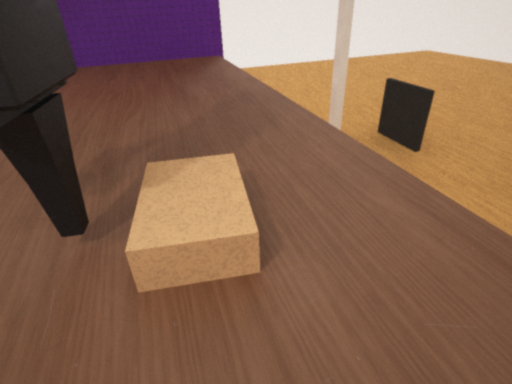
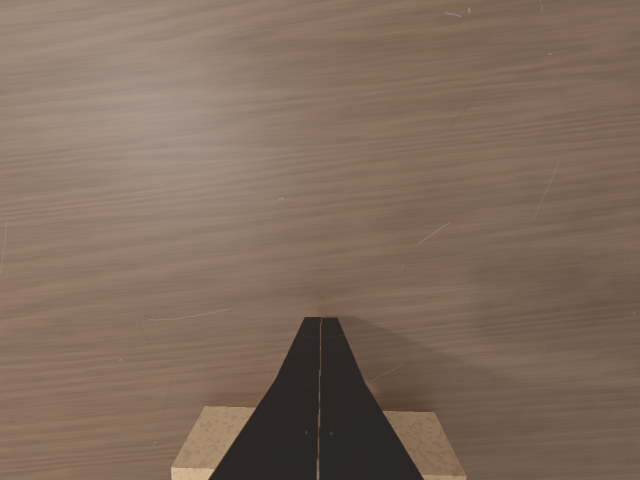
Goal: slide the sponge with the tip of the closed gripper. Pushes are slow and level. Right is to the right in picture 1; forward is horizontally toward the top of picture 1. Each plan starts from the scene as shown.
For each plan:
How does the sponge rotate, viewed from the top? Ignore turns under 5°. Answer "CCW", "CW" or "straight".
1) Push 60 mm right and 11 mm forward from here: straight
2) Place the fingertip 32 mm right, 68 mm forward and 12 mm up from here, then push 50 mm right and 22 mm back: CW
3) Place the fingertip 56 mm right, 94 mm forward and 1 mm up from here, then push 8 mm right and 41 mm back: straight
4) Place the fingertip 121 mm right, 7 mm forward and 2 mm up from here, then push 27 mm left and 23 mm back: CW
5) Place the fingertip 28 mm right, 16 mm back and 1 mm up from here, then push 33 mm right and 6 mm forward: CCW
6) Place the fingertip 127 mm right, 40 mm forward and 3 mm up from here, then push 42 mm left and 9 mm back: CCW
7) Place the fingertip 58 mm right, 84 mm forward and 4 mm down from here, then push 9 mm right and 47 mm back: straight
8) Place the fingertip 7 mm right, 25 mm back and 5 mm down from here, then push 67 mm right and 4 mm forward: CCW
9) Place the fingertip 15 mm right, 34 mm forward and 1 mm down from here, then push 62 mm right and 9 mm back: CW
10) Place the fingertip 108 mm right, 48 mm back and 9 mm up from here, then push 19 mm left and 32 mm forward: straight
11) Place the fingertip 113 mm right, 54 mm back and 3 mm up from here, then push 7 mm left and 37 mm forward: CCW
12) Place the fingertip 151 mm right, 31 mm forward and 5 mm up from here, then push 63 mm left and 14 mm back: straight
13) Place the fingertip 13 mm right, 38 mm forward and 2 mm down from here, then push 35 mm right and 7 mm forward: CW
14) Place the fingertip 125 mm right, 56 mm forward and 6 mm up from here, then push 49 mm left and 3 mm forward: CCW
